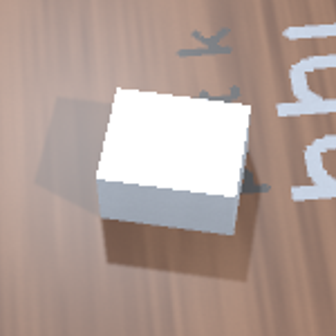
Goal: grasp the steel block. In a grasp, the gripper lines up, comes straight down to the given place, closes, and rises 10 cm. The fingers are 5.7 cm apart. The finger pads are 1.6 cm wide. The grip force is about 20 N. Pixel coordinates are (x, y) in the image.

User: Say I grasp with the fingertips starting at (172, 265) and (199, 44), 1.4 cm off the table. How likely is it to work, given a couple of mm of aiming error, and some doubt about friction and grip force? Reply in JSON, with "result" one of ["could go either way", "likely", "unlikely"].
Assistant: {"result": "could go either way"}
